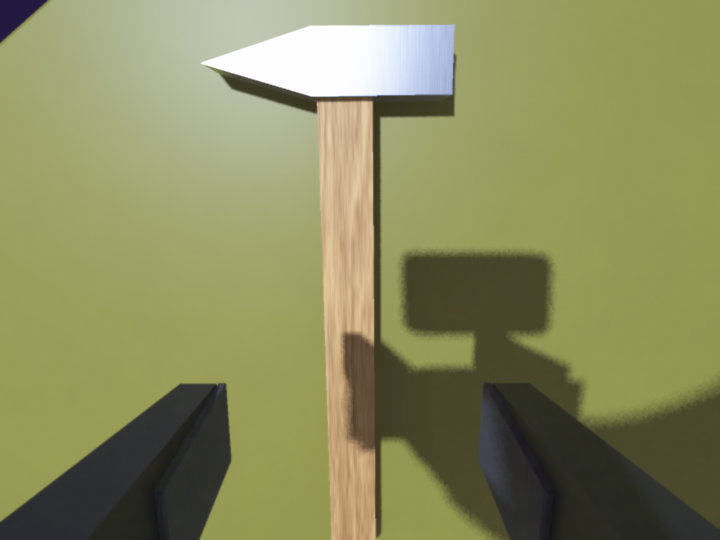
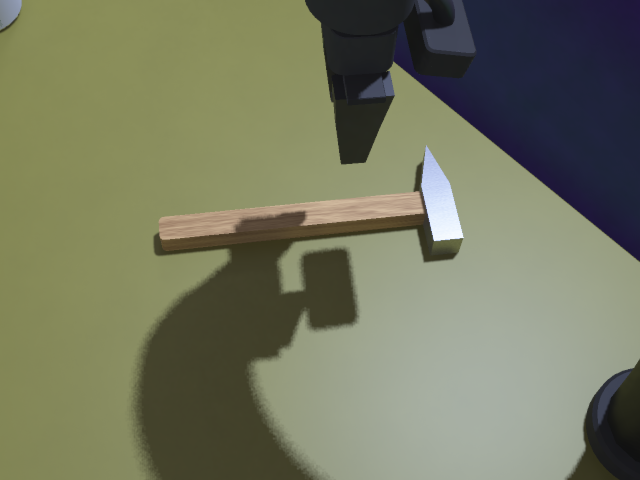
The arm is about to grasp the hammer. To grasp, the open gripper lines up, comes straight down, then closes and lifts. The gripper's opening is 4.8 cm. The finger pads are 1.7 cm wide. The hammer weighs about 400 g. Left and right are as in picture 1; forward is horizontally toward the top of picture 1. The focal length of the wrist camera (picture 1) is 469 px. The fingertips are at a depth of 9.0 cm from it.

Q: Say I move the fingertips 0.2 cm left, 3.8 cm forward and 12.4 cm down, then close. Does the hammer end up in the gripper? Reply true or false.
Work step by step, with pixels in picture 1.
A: Open fingertips: (293, 183) and (405, 183)
Their height above the table: 1.1 cm
Way in: clear.
The fingers overlap it by 0.7 cm from their tips.
Width at the pads: 2.1 cm
Once gripped, the pads press on it head-on.
Weight: about 400 g
Center of mass: (352, 109), 3.0 cm horizontally from the middle of where it's gripped
The pads can hold that.
Answer: true

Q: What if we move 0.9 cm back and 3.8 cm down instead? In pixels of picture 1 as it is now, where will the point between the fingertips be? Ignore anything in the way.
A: (355, 373)

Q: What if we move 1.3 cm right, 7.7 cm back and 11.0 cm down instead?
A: (383, 440)

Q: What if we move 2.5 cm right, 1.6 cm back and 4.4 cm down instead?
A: (442, 386)

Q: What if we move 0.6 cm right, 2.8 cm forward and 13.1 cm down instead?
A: (367, 205)

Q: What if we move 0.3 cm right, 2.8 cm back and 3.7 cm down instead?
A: (367, 436)

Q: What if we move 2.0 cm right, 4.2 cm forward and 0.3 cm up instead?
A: (472, 203)
